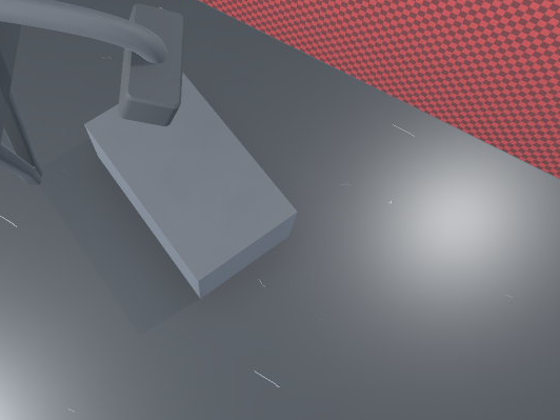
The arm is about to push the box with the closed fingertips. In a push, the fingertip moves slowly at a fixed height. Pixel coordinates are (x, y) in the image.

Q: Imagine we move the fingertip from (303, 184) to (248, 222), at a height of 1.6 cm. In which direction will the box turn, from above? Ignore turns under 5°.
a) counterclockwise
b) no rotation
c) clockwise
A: c
